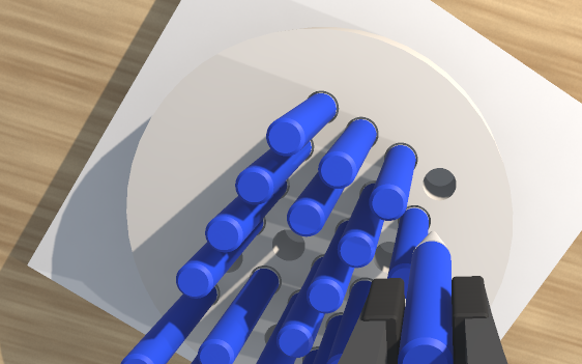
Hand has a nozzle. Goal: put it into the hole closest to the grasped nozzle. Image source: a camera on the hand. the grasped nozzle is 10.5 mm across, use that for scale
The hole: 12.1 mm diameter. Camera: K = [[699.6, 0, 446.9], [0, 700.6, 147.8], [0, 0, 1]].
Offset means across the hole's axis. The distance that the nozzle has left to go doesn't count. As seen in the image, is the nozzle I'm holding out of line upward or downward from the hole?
downward
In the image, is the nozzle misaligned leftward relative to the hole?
Yes
